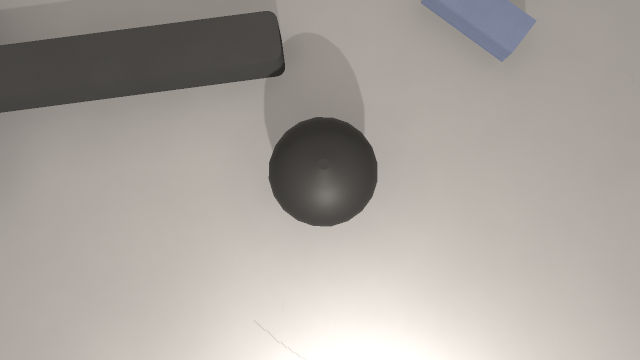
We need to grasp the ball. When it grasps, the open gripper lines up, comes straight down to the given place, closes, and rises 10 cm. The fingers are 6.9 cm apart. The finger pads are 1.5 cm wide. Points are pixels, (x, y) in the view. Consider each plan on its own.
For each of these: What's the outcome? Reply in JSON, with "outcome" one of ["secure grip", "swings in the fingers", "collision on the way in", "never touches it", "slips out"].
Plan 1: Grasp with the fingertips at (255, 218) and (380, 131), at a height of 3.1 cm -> {"outcome": "secure grip"}
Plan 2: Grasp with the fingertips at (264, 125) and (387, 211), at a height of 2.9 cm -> {"outcome": "secure grip"}
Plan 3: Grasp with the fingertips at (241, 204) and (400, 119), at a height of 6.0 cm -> {"outcome": "never touches it"}
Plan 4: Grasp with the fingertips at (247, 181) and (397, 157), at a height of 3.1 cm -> {"outcome": "secure grip"}
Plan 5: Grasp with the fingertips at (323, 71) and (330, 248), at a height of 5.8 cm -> {"outcome": "never touches it"}
